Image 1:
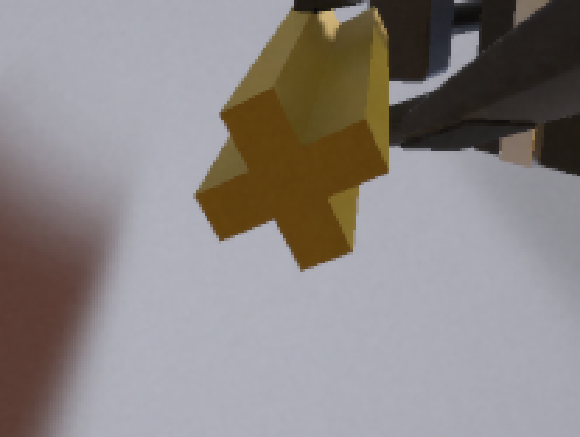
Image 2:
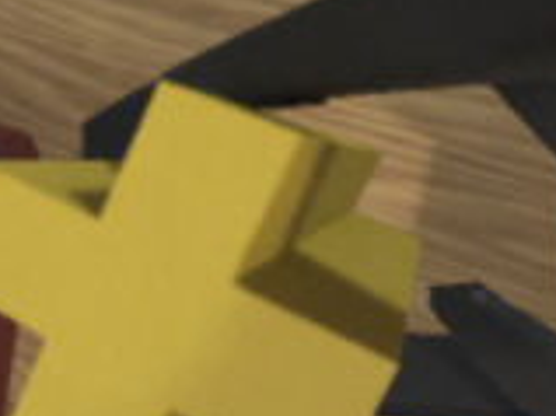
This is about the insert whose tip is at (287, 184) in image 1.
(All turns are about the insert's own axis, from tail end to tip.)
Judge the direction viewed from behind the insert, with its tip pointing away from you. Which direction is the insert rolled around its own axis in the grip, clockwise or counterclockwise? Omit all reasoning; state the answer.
clockwise
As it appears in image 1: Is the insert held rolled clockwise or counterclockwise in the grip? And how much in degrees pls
counterclockwise, 24°
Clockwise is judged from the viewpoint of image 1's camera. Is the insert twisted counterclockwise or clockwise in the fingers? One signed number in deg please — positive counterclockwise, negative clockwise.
+24
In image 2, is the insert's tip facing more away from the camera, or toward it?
away
